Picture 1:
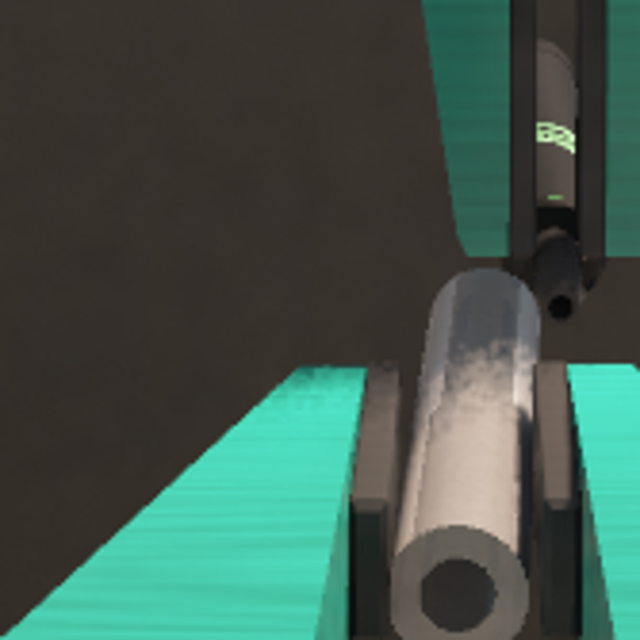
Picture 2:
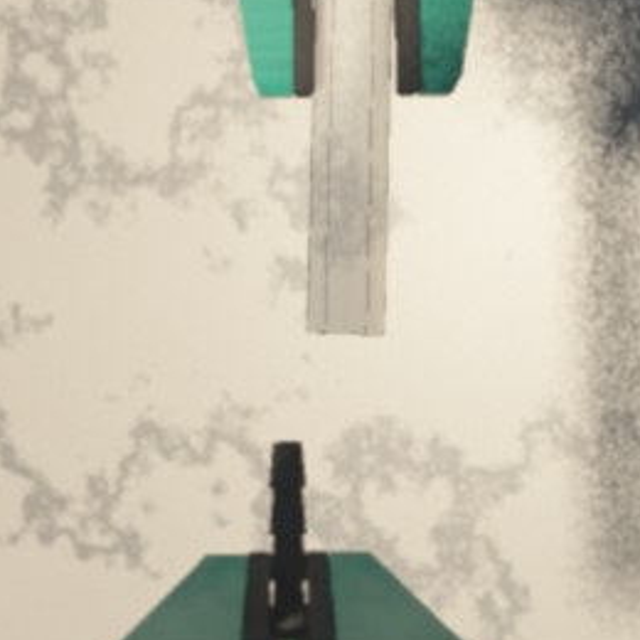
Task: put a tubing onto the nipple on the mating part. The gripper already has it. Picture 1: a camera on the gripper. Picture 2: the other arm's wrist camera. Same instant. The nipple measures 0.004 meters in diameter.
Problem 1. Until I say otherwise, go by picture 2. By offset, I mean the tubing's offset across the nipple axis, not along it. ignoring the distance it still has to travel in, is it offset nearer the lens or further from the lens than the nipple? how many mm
nearer the lens, 1.9 mm
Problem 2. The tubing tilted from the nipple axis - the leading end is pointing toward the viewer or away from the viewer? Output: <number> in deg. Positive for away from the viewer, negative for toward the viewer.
-3
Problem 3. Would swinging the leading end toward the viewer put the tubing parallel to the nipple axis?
No
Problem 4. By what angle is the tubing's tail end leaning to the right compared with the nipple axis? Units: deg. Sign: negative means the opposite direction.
2
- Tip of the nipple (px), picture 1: [561, 308]
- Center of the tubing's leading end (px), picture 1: [485, 320]
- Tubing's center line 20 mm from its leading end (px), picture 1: [475, 413]
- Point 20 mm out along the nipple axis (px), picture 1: [570, 379]
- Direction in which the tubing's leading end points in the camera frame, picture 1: [0.00, -0.09, 1.00]
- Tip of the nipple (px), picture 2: [287, 442]
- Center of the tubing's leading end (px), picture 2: [345, 334]
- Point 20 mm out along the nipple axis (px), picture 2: [285, 248]
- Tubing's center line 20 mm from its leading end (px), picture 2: [350, 140]
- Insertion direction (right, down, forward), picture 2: [0.01, 1.00, -0.07]
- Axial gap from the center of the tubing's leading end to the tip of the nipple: 11.2 mm
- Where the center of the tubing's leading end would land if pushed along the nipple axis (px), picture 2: [346, 444]
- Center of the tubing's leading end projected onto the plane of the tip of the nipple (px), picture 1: [484, 283]
